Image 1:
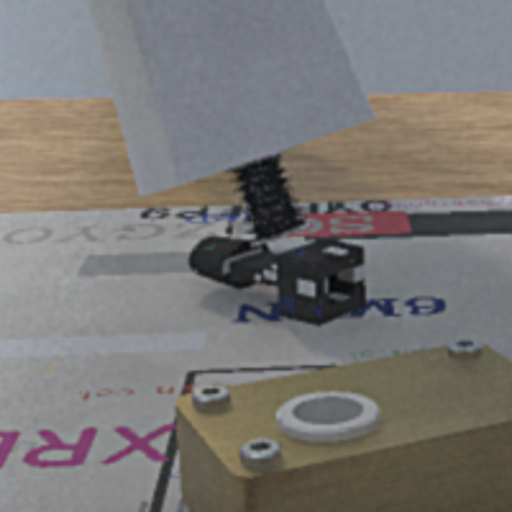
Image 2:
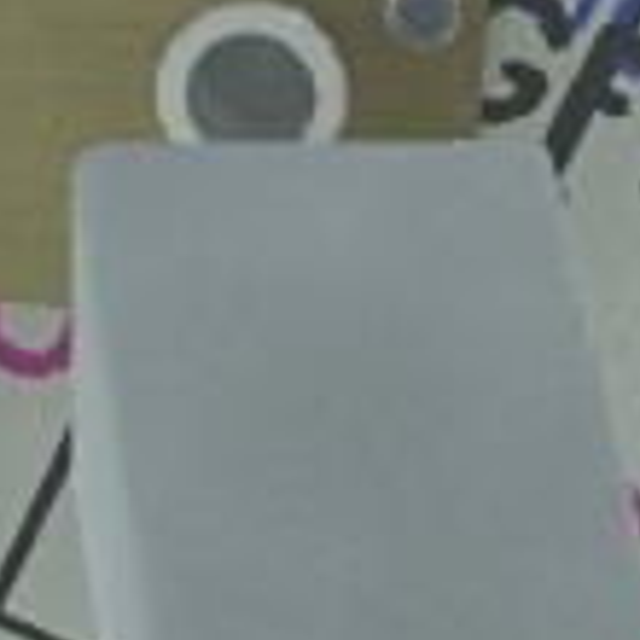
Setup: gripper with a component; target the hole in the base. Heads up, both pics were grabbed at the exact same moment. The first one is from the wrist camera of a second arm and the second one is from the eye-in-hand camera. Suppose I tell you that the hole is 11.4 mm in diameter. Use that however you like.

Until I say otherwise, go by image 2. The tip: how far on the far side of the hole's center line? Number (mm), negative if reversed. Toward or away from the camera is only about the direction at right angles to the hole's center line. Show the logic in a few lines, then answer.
Image 2: tip at [283, 235], hole at [250, 96]
Image 1: tip at [280, 236], hole at [328, 410]
Let g be the gap along the axis, d the offset away from image 2's camera, and s the offset to the right in image 2
s ≈ 6.1 mm
In image 2 it looks 8.3 mm out along the axis: 0.27 g + 0.96 d - 0.06 s = 8.3
In image 1 it looks 26.7 mm out along the axis: 0.92 g + 0.38 d - 0.04 s = 26.7
Solving: g = 28.9 mm, d = 0.9 mm
Answer: 0.9
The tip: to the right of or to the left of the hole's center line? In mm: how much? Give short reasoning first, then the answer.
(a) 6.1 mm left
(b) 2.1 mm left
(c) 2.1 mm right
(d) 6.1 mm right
Tip at [283, 235], hole at [250, 96]
Gap along the axis ≈ 28.8 mm
Pushed straight in, it lands at [314, 130]
Its miss has a component of 71.2 px right
Scale that way ≈ 11.65 px/mm
Offset = 71.2 / 11.65 = 6.1 mm
Answer: d
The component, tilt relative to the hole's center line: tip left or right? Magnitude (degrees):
left, 16 deg
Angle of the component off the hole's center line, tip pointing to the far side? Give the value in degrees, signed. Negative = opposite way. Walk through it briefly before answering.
Tip at [283, 235]
30 mm back along its center line: [337, 508]
If it were straight, that would be at [238, 392]
The difference has a component of 89.5 px to the far side
At about 15.04 px/mm, that's 89.5 / 15.04 = 6.0 mm
Its rear end leans asin(6.0 / 30) = 12° that way, so its tip points to the near side
Answer: -12
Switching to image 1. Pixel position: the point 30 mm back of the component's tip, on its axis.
[215, 48]
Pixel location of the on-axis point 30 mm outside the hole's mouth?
[320, 227]
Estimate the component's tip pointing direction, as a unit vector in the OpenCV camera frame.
[0.32, 0.94, 0.11]
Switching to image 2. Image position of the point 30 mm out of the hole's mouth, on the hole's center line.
[206, 200]
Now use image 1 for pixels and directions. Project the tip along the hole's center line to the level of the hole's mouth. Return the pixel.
[289, 411]
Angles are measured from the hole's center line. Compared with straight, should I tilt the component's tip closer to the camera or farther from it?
Farther from the camera.
